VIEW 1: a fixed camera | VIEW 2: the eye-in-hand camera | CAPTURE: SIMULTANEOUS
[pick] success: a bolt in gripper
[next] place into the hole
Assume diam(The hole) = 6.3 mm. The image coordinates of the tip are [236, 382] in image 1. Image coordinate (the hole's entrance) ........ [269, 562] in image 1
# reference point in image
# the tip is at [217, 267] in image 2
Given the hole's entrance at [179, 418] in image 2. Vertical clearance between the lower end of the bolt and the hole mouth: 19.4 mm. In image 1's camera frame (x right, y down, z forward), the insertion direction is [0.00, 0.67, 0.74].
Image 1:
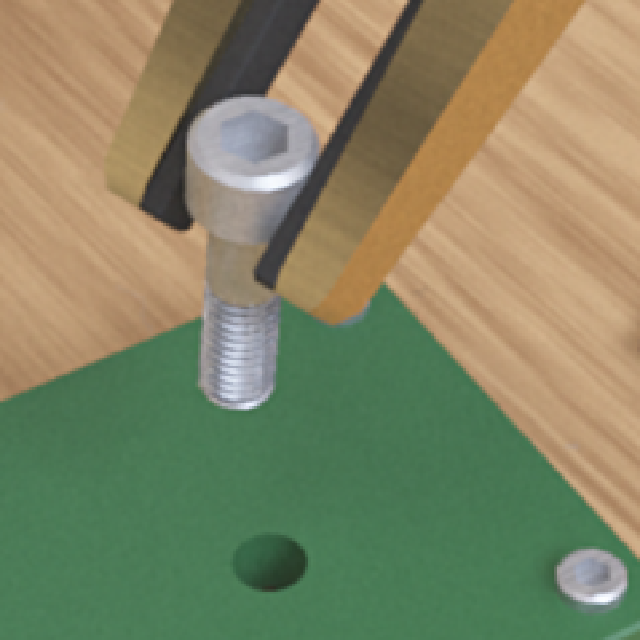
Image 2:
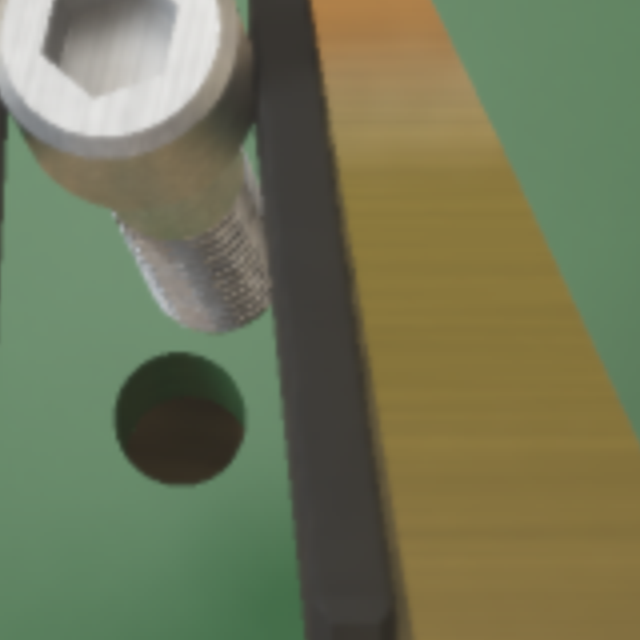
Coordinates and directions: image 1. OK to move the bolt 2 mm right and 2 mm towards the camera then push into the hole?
No. Tilt the bolt's tail end 3.8° left and 3.7° away from the camera, pivoting on its tip. Then make that move, and slide it straight in.
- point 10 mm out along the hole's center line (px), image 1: [268, 479]
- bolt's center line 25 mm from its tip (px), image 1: [253, 149]
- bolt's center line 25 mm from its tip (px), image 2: [115, 41]
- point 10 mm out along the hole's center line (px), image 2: [165, 351]
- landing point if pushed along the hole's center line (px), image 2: [240, 405]
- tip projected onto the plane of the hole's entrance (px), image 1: [240, 547]
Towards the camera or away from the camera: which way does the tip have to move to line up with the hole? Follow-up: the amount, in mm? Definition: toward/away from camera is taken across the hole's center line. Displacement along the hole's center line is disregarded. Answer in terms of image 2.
0 mm
